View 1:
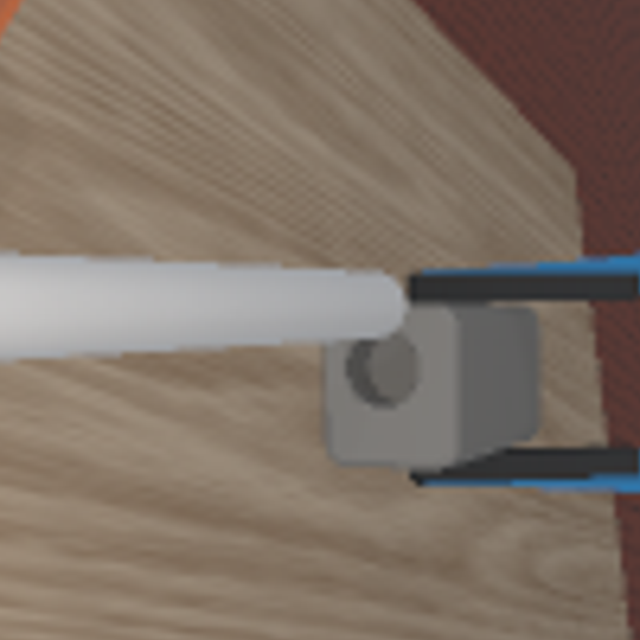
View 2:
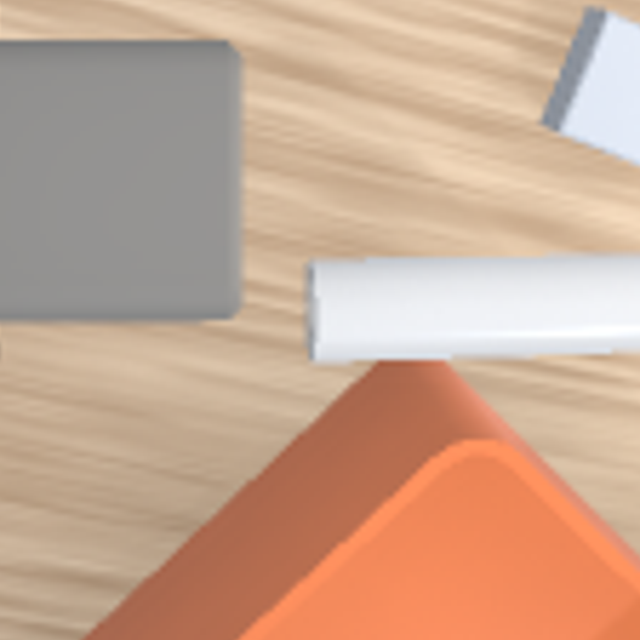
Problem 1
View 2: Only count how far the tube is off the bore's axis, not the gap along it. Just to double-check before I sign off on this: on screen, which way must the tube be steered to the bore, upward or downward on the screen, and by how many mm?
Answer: Upward, 10.1 mm

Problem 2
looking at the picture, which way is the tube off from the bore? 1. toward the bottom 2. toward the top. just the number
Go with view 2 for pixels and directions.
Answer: 1
